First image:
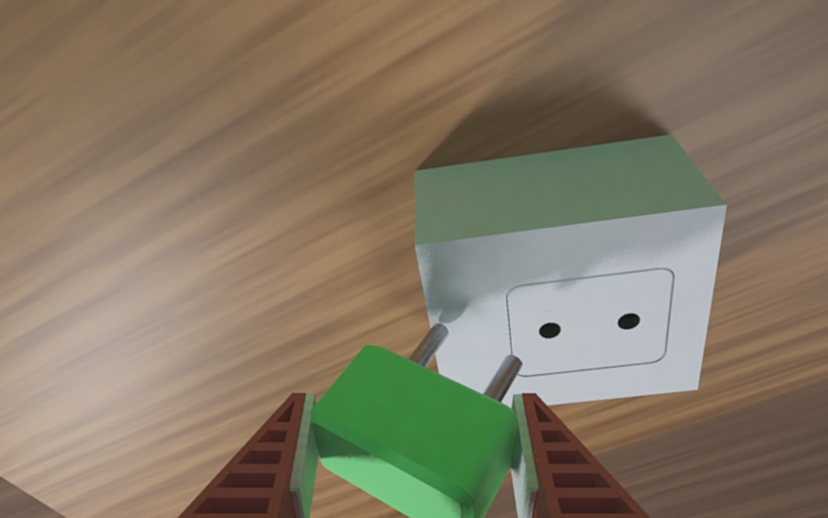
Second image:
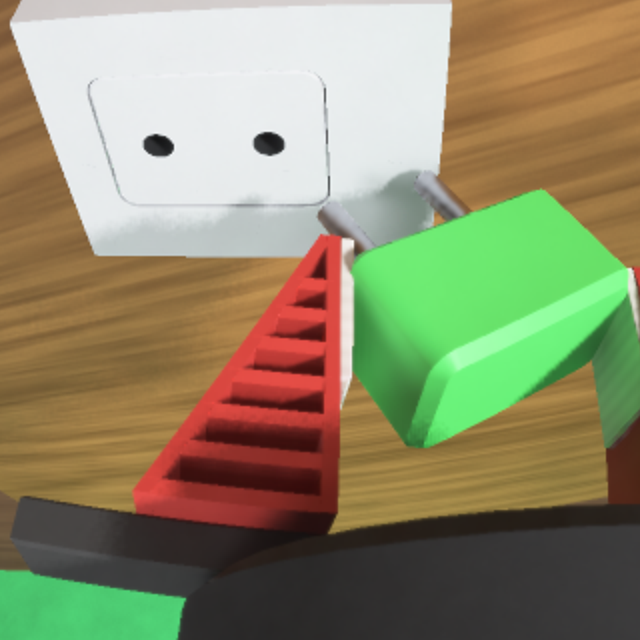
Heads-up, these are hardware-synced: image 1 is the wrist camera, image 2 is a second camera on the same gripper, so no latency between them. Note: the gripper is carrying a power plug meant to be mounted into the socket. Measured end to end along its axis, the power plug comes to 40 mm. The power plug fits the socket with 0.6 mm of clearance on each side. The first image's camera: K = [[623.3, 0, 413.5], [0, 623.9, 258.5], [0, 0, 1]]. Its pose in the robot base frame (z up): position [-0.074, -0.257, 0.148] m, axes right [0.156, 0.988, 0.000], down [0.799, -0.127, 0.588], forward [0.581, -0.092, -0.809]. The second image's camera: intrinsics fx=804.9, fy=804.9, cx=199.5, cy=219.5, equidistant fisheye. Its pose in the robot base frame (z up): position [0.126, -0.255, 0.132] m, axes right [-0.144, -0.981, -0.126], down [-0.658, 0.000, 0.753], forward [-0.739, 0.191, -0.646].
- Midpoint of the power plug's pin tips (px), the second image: (376, 194)
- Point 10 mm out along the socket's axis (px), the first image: (599, 355)
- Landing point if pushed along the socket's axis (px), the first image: (475, 324)
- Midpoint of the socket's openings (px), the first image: (589, 326)
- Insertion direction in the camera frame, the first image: [0.00, -0.59, 0.81]
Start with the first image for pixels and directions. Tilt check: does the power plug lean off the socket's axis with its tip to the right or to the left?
Right
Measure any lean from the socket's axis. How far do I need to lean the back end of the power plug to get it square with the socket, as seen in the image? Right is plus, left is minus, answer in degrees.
32°
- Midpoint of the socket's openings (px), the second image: (212, 144)
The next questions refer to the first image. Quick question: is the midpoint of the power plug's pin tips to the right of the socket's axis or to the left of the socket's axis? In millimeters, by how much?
Left, 26.6 mm
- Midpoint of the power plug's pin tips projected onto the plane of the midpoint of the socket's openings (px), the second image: (375, 164)
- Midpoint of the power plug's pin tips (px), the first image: (477, 343)
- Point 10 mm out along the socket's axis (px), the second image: (205, 187)
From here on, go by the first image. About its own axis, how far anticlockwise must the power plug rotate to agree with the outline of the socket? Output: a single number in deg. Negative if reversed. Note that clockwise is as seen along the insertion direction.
9
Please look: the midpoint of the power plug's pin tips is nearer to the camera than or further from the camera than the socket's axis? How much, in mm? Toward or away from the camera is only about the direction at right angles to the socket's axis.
Nearer, 8.1 mm
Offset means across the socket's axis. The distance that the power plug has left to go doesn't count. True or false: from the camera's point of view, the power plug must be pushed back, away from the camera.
True
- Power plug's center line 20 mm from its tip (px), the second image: (448, 273)
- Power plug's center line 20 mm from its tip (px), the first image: (435, 407)
